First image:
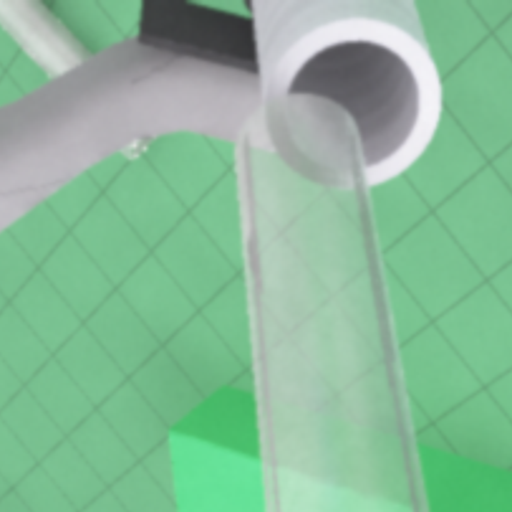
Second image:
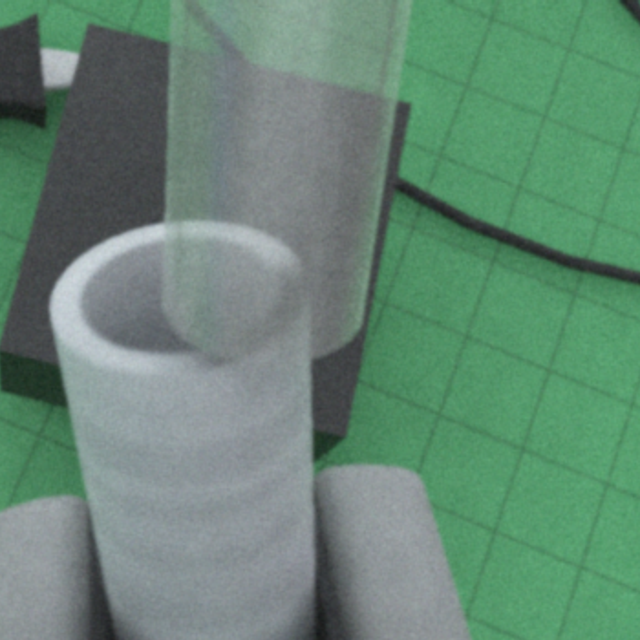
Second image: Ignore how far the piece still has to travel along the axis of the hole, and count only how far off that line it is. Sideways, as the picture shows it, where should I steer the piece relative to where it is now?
Further left
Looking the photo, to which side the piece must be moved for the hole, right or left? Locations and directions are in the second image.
Left
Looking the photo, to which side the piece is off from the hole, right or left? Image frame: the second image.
Right
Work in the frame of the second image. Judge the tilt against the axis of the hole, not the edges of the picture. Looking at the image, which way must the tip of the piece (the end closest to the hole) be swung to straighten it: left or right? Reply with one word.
right
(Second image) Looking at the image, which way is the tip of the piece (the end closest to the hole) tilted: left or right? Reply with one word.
left
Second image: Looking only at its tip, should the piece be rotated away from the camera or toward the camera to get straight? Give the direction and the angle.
Away from the camera, 3°
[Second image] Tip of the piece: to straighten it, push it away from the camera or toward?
Away
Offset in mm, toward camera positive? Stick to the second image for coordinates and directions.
3.0 mm
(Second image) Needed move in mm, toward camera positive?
-3.0 mm
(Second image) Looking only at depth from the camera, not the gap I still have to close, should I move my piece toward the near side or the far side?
Toward the far side.
